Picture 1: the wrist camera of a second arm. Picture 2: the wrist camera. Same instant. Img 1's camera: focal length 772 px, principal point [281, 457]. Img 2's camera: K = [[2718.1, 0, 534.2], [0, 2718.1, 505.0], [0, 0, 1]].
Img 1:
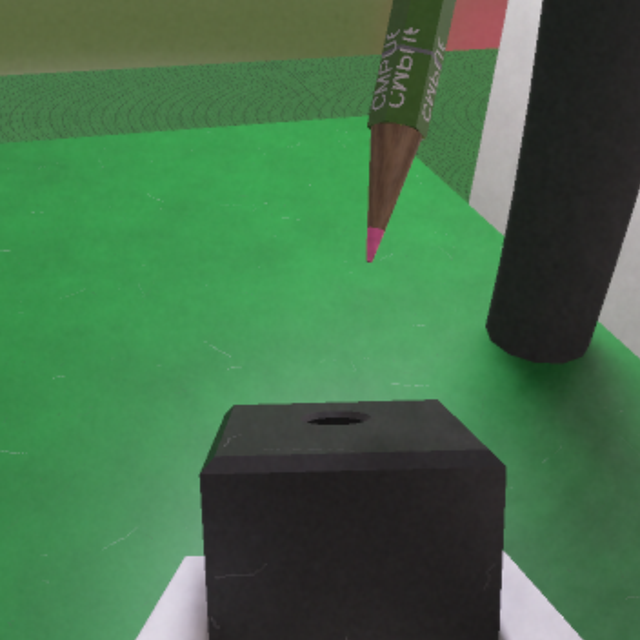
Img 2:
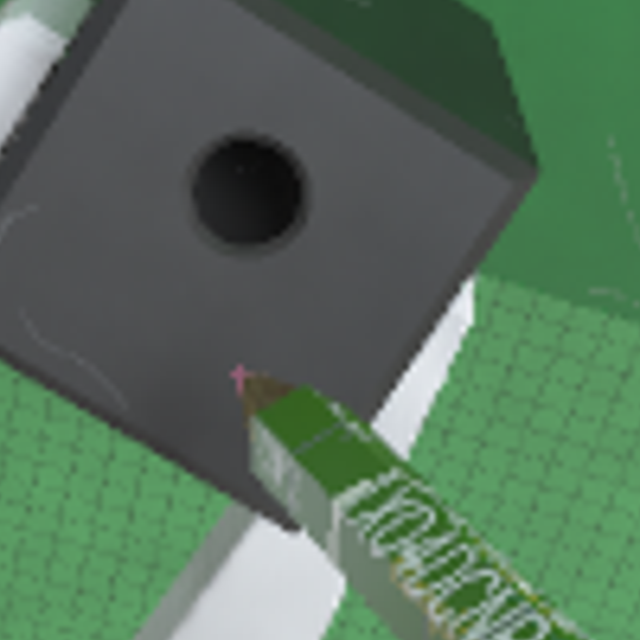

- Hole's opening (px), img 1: [335, 417]
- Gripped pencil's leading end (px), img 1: [369, 261]
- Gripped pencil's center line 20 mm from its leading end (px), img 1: [398, 122]
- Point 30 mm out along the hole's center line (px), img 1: [332, 226]
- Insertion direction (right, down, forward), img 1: [0.03, 0.97, 0.25]
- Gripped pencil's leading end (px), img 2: [239, 374]
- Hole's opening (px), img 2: [246, 196]
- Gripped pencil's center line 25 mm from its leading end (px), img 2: [326, 466]
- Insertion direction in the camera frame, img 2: [-0.07, -0.34, 0.94]
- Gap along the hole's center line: 24.6 mm
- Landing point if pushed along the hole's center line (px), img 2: [248, 293]
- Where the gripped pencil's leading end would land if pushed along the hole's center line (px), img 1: [369, 426]
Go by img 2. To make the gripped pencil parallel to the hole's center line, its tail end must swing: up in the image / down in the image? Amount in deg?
0.4° down
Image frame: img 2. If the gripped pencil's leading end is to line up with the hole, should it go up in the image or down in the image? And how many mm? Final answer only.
8.9 mm up
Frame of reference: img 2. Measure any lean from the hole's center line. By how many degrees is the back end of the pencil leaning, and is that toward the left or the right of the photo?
16.3°, toward the right.
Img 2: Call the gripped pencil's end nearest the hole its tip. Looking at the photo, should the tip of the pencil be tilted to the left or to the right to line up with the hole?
To the right.
